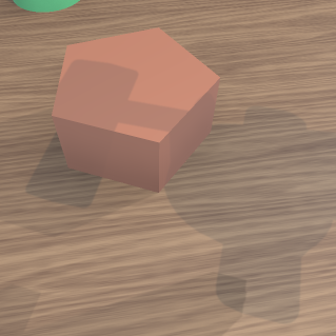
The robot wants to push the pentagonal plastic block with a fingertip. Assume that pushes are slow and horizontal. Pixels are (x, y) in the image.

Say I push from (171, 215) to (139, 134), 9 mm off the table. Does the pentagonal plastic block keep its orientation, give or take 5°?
Yes
